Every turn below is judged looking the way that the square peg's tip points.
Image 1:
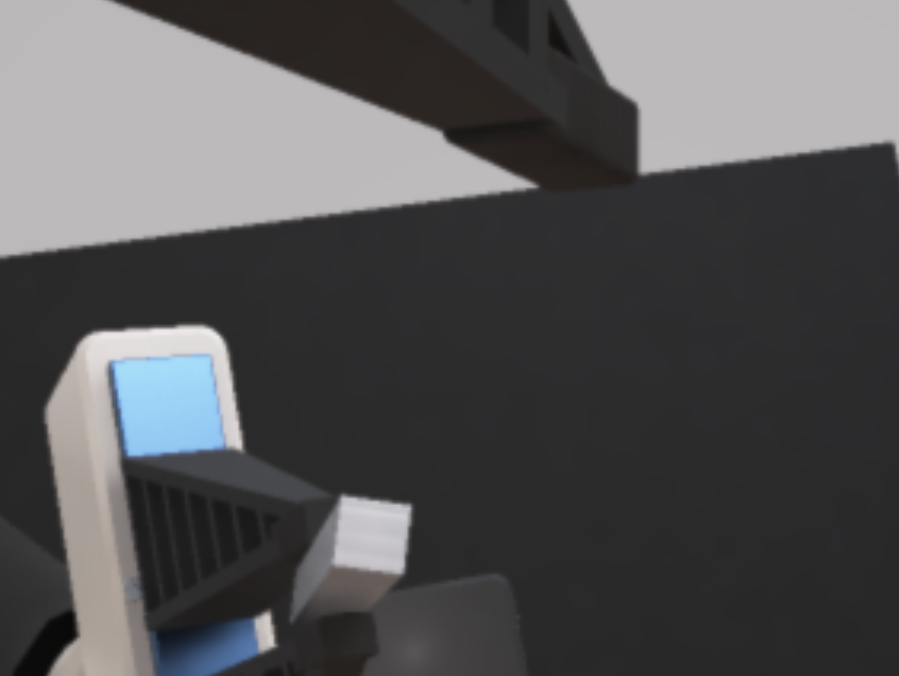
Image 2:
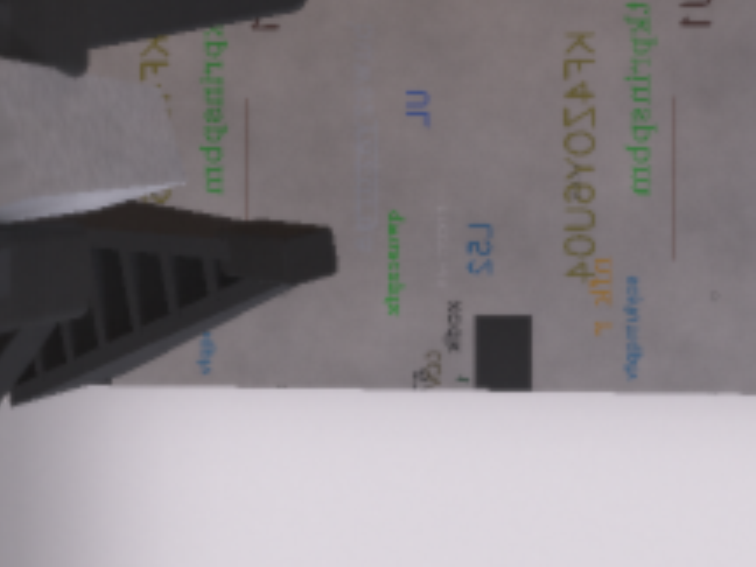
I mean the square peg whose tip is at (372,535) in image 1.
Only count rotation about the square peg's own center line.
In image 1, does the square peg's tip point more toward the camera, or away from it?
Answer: Toward
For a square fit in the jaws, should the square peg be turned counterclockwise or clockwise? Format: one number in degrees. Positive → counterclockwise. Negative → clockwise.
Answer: -16
